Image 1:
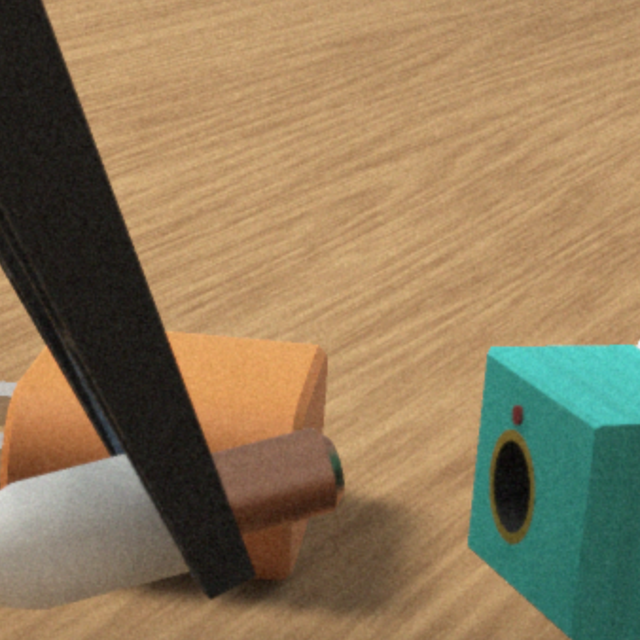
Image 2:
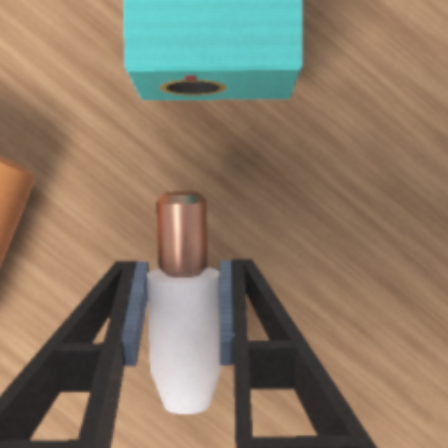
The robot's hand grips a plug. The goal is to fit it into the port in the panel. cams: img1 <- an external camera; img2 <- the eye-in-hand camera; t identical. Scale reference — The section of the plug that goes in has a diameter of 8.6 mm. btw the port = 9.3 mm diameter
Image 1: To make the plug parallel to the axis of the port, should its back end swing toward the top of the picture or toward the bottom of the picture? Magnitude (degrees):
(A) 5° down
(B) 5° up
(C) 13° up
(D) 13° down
C
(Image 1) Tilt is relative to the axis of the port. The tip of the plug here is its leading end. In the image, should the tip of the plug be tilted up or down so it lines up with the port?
down
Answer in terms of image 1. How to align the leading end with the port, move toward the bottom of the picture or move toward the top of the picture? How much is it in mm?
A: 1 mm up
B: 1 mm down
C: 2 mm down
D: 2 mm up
C
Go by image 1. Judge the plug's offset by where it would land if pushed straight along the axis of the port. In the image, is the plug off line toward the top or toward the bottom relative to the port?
Toward the top
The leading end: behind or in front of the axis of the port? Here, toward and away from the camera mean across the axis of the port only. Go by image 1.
behind
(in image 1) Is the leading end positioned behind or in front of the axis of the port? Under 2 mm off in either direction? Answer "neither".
neither
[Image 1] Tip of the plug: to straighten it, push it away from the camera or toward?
Away
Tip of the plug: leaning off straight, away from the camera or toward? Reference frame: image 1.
Toward
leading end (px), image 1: (333, 466)
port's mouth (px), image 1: (511, 486)
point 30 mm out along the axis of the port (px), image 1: (222, 494)
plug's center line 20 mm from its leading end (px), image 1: (140, 517)
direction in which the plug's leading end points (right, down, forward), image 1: [0.96, -0.25, 0.13]
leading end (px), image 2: (181, 193)
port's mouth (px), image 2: (193, 87)
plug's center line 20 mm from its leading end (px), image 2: (184, 307)
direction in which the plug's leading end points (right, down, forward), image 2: [-0.01, -0.96, -0.27]
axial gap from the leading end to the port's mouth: 18 mm
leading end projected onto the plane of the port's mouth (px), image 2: (179, 85)
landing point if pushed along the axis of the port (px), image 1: (505, 462)
